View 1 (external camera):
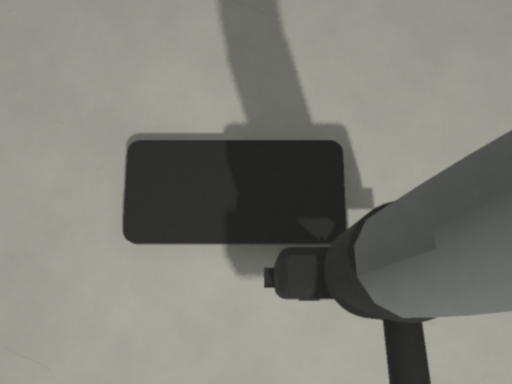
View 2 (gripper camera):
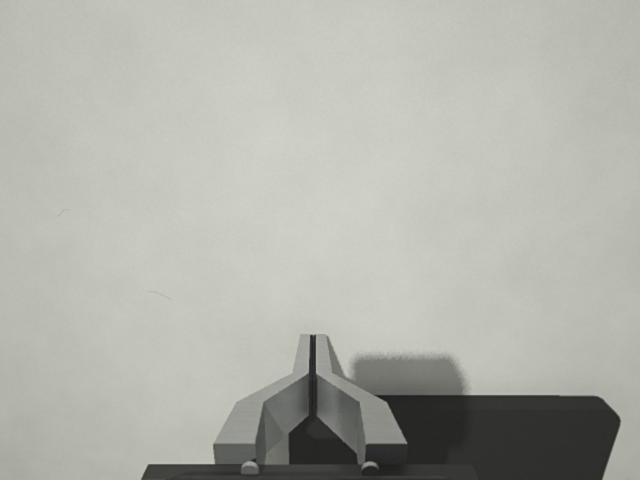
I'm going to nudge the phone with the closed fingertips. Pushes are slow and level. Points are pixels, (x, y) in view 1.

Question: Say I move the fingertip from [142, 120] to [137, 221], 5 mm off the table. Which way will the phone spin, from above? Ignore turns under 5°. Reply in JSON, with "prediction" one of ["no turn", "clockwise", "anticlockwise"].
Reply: {"prediction": "anticlockwise"}
